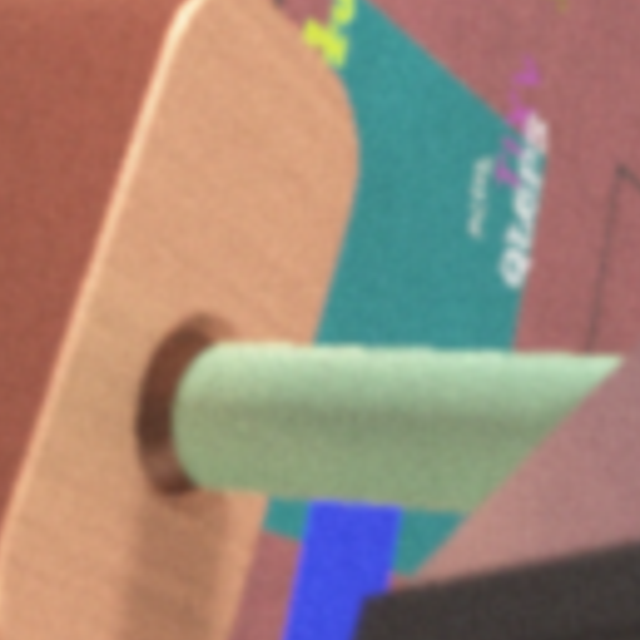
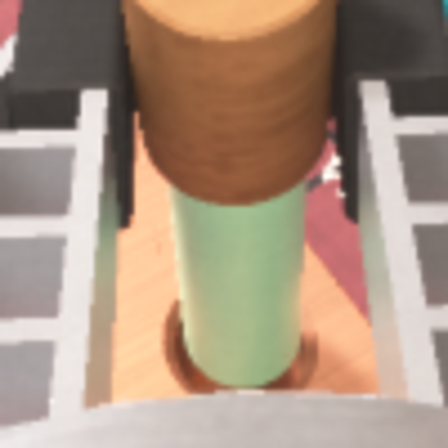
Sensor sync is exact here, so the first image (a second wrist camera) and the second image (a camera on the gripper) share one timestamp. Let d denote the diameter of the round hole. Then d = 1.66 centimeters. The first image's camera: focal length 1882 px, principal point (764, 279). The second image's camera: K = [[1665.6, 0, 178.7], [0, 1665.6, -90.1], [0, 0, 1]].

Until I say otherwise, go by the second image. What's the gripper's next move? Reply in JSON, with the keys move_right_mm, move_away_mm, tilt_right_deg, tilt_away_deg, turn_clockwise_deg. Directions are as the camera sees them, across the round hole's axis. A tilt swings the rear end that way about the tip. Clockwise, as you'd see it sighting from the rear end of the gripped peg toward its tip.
{"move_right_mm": -0.1, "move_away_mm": 0.4, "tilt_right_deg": 5, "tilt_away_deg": 8, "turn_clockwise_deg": 0}
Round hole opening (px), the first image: (199, 413)
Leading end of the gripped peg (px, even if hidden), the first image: (219, 417)
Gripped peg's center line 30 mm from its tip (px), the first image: (465, 432)
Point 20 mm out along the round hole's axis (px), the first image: (375, 426)
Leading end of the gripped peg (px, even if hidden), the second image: (242, 334)
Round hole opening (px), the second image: (240, 341)
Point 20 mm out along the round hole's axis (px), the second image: (255, 259)
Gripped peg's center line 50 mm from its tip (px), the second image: (235, 147)
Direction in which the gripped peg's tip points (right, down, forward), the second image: [0.05, 0.58, 0.81]
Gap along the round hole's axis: 2.6 mm
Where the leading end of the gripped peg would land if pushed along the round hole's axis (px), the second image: (241, 344)
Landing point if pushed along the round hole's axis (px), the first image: (197, 415)
